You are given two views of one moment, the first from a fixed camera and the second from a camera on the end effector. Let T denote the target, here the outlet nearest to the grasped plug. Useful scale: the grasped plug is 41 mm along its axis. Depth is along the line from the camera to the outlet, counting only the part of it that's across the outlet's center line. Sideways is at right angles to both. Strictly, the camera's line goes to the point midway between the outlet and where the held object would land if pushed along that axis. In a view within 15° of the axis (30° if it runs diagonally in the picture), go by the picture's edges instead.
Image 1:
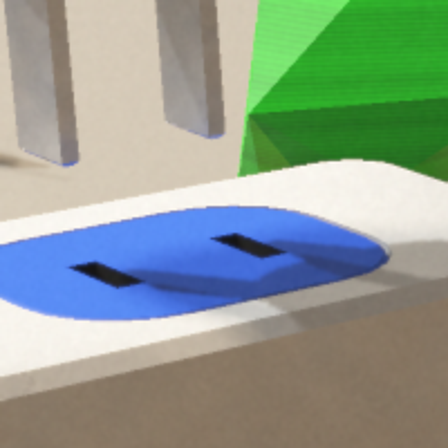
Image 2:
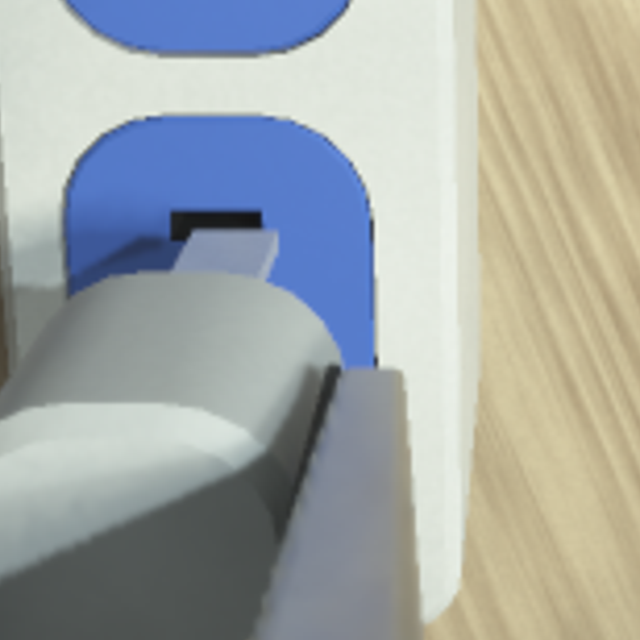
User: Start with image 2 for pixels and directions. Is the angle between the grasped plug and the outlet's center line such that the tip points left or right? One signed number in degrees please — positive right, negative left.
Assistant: 1
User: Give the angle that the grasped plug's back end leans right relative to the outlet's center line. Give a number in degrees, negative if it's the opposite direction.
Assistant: -1
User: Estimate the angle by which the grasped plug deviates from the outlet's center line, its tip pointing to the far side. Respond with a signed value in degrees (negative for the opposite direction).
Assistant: 0
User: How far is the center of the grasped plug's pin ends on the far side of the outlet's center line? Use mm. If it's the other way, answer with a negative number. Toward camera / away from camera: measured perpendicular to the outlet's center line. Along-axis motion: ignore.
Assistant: -3.3
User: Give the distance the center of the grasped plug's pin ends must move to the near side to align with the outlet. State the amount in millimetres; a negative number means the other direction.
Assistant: -3.3
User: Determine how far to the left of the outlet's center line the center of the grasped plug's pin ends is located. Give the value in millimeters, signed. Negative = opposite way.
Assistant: -2.0
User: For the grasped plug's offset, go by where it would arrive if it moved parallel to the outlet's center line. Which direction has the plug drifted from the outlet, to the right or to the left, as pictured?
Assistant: It has drifted to the right.
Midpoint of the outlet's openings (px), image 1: (178, 259)
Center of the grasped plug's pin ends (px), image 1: (123, 145)
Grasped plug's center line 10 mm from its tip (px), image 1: (112, 14)
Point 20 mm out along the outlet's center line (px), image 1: (160, 1)
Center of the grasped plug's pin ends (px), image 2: (240, 316)
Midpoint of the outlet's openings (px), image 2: (220, 299)
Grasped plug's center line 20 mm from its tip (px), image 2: (191, 432)
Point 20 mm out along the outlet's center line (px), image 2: (172, 407)
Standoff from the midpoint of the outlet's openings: 8.8 mm
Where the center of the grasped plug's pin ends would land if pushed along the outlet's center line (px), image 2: (257, 273)
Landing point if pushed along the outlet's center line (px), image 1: (132, 255)
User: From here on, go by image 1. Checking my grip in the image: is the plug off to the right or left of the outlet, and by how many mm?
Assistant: Left, 3.5 mm
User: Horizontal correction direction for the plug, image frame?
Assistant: right
